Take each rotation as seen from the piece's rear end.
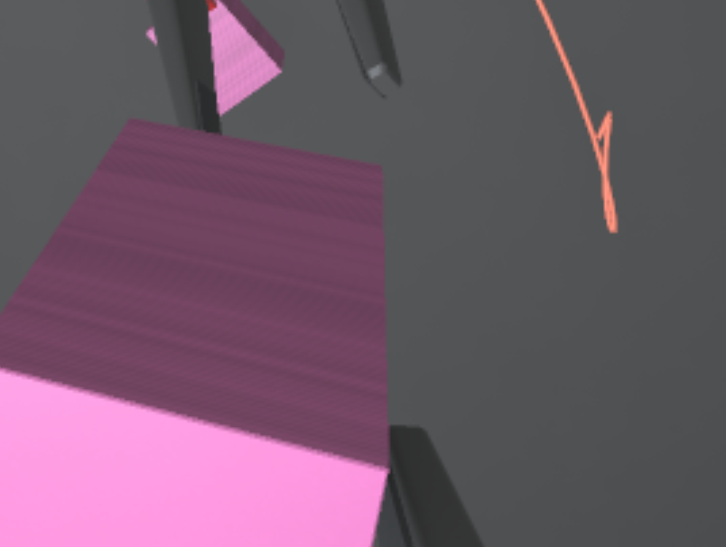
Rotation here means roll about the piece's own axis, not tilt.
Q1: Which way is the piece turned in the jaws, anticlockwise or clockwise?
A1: clockwise
